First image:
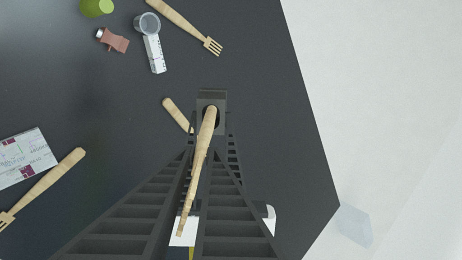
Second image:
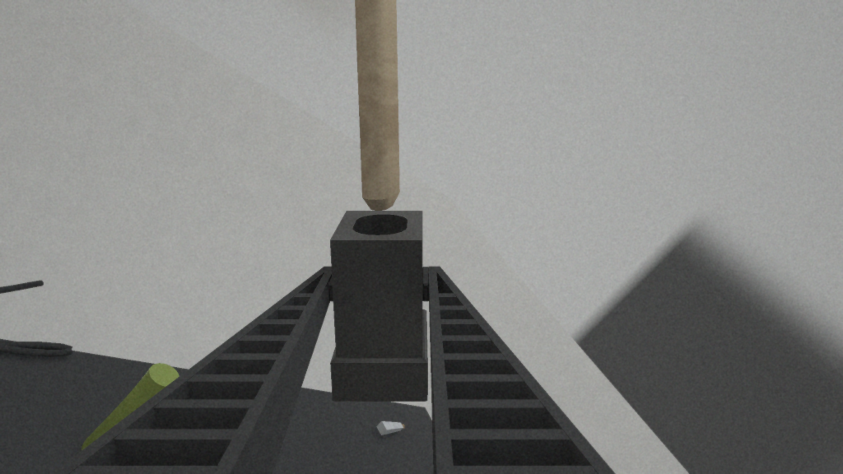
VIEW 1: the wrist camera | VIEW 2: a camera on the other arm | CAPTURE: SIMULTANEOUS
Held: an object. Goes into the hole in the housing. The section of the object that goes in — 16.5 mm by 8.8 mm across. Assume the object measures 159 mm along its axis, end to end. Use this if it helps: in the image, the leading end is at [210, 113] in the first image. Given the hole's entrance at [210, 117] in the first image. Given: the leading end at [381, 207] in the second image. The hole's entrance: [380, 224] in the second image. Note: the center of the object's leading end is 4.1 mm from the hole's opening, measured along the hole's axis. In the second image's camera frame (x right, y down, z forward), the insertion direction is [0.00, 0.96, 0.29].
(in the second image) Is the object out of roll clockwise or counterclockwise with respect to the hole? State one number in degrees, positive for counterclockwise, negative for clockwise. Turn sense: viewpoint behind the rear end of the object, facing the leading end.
-17
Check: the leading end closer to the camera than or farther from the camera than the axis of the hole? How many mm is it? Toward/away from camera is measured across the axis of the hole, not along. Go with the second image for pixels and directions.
Farther, 4.7 mm
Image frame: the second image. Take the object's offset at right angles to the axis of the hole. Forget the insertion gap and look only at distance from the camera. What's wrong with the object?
Too far from the camera.
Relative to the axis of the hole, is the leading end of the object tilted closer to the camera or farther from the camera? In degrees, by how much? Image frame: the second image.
Closer, 1°
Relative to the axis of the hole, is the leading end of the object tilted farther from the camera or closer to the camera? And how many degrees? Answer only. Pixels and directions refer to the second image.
Closer, 1°
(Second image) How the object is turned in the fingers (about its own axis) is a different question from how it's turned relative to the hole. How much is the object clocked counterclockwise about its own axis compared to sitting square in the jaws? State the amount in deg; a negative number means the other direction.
-17
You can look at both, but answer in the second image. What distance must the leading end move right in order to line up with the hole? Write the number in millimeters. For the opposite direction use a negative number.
-0.4
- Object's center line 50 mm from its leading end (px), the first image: [206, 129]
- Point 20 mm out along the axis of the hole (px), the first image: [209, 123]
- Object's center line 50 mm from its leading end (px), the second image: [377, 35]
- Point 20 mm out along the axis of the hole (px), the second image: [379, 158]
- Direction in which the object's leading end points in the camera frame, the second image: [0.01, 0.96, 0.27]
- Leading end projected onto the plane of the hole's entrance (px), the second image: [382, 219]
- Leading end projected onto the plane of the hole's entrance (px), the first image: [210, 112]
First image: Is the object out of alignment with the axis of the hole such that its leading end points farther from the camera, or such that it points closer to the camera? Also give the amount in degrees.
Farther, 1°
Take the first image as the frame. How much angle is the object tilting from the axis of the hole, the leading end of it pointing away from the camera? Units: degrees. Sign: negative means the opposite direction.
1
